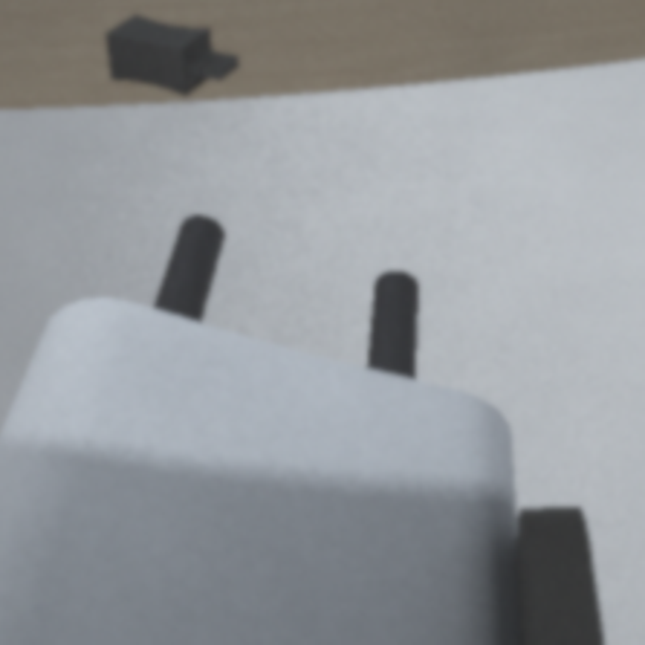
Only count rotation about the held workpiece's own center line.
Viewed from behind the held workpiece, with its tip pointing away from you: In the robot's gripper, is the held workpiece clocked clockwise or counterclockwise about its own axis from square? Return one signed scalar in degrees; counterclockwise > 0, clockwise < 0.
-18
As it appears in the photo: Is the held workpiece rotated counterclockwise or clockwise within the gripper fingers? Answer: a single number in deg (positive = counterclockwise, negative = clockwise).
-18
